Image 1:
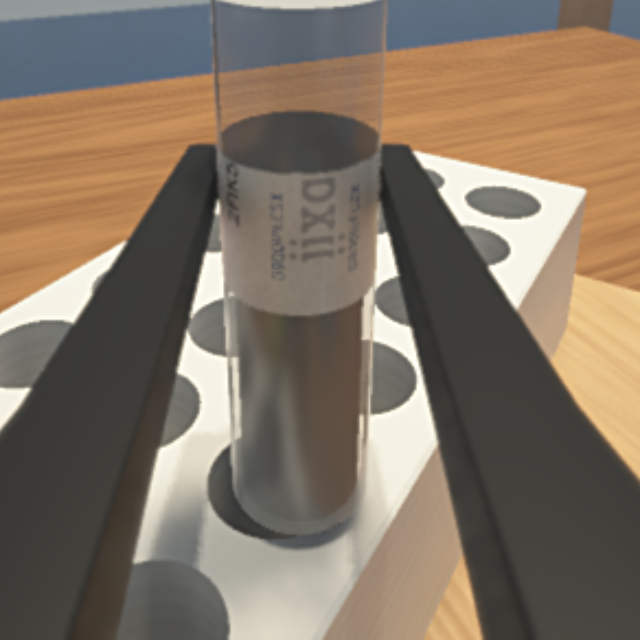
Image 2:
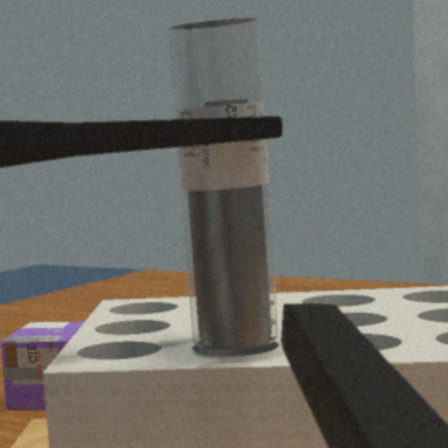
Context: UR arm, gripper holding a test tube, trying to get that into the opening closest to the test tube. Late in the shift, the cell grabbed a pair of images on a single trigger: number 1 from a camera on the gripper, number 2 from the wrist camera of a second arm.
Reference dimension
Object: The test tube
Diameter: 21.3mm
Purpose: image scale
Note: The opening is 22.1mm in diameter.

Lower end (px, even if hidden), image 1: [300, 479]
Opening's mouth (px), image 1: [274, 479]
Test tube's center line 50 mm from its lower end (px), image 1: [299, 198]
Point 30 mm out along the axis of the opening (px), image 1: [272, 323]
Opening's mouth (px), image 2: [235, 346]
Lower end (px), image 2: [235, 341]
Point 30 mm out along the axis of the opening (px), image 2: [228, 229]
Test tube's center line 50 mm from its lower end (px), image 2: [220, 141]
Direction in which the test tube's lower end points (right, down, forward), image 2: [0.09, 0.99, 0.13]
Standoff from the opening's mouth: 2.3 mm
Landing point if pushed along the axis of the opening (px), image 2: [236, 350]
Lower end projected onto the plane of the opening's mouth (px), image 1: [300, 490]
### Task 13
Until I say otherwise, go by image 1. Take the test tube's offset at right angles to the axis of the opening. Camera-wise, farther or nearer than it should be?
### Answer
Nearer
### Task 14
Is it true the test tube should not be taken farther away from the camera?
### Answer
No
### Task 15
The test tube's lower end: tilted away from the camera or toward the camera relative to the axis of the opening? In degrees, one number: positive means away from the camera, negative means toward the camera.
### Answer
1
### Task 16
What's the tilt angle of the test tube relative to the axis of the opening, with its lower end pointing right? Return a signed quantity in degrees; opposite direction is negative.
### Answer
0
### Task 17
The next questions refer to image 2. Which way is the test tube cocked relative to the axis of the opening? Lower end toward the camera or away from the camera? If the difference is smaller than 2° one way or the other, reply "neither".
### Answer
neither
